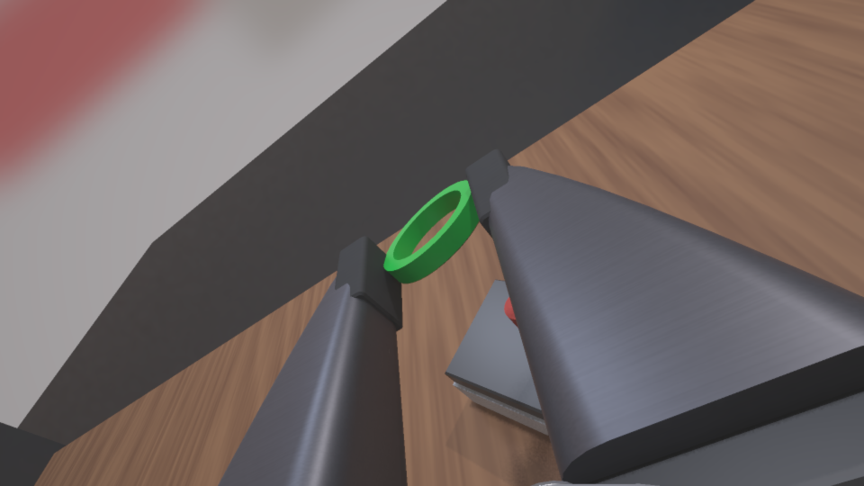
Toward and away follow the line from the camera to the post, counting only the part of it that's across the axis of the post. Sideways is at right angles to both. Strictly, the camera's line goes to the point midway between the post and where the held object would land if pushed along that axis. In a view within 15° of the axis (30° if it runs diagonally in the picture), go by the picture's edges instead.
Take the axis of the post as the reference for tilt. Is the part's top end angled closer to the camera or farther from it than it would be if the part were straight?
It's angled farther from the camera.

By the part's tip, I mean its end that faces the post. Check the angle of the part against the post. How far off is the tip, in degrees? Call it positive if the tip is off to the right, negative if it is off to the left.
+4°

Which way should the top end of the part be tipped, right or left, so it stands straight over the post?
It should be tipped right.

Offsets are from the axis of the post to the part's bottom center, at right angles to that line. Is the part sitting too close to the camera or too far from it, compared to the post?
Too close
